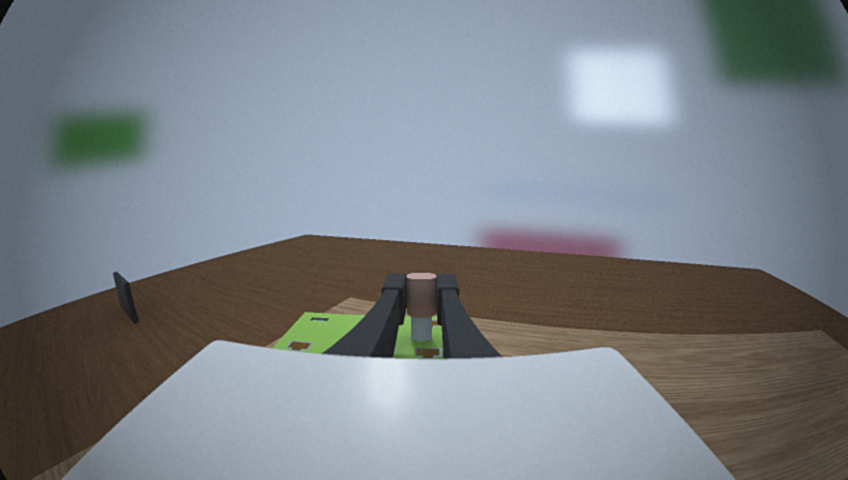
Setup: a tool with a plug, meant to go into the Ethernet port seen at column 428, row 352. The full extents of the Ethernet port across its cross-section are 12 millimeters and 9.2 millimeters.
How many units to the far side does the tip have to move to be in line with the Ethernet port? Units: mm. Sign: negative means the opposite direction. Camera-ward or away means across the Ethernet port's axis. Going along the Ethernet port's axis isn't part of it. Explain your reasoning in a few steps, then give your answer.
Tip at (421, 337), Ethernet port at (428, 352)
Gap along the axis ≈ 1.4 mm
Pushed straight in, it lands at (421, 339)
Its miss has a component of 12.5 px to the far side
Scale that way ≈ 0.92 px/mm
Offset = 12.5 / 0.92 = 13.6 mm
So: -13.6
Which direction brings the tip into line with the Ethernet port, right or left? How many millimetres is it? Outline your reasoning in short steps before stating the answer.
Tip at (421, 337), Ethernet port at (428, 352)
Gap along the axis ≈ 1.4 mm
Pushed straight in, it lands at (421, 339)
Its miss has a component of 6.4 px left
Scale that way ≈ 1.83 px/mm
Offset = 6.4 / 1.83 = 3.5 mm
So: right, 3.5 mm
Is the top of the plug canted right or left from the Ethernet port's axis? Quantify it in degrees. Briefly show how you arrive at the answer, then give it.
Tip at (421, 337)
30 mm back along its center line: (421, 287)
If it were straight, that would be at (421, 288)
The difference has a component of 0.3 px right
At about 1.87 px/mm, that's 0.3 / 1.87 = 0.2 mm
Its top leans asin(0.2 / 30) = 0° that way
So: 0°
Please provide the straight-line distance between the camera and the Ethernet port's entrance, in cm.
16.1 cm
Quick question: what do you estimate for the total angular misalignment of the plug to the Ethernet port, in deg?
3°
